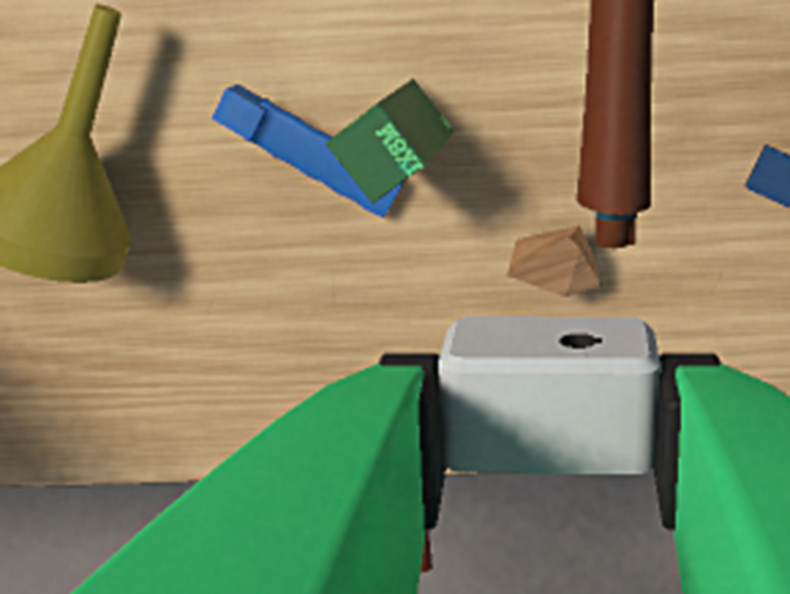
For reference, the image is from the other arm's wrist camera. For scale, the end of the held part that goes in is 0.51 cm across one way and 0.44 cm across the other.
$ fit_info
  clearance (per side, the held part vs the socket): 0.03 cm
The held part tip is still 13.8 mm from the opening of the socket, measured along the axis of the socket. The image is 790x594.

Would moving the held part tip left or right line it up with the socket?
Left
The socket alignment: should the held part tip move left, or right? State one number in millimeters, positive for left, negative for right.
4.2
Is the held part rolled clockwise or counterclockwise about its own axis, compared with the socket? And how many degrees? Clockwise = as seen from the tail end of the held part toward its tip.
Hard to tell from this view: somewhere between 5 degrees clockwise and 27 degrees counterclockwise. I'd look again from closer, or from another side.
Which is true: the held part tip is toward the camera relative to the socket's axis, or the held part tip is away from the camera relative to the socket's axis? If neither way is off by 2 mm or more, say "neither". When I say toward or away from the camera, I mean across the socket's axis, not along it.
neither
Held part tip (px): (611,243)
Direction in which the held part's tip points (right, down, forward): [-0.02, 0.94, 0.34]
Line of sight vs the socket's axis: 66 degrees
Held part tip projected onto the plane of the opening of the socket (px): (609,343)
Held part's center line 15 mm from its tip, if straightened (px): (614,126)
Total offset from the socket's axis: 4.2 mm
